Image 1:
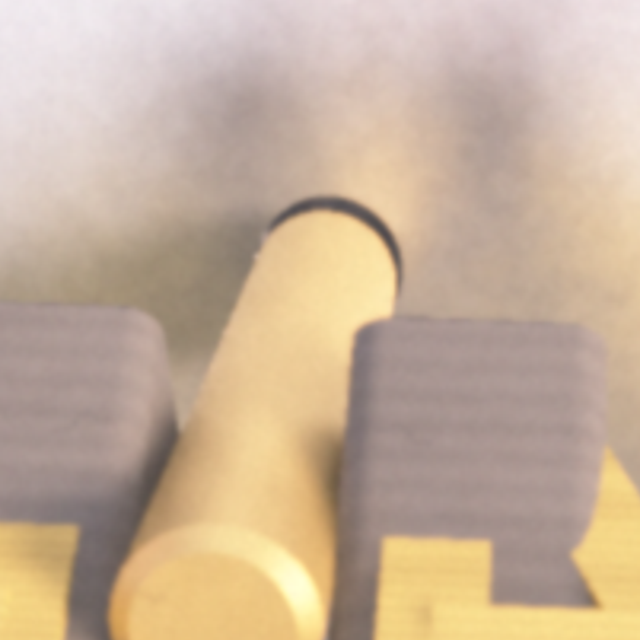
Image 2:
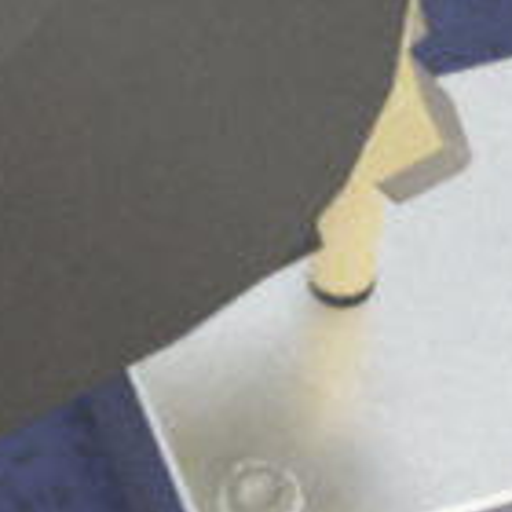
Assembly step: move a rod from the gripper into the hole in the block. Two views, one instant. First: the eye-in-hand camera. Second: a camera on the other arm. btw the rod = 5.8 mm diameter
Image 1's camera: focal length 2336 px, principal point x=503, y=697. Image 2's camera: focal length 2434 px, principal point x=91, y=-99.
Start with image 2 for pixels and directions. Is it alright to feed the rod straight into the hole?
Yes. It's lined up and straight, so push it straight in.
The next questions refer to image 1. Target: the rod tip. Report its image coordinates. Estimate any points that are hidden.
x=326, y=278
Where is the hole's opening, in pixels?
x=329, y=268
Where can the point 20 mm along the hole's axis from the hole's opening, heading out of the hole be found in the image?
x=283, y=420
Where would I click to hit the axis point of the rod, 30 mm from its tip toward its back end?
x=242, y=539
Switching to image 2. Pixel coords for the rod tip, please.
x=339, y=271
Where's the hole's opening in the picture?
x=340, y=279
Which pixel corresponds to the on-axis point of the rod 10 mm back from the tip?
x=349, y=198
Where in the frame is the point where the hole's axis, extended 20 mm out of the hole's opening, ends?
x=360, y=130
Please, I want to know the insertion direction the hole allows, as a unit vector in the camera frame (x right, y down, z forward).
[-0.01, 0.72, 0.70]
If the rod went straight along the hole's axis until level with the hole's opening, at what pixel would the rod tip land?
x=338, y=279
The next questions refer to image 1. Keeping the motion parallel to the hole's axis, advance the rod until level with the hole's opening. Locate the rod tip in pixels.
x=328, y=271
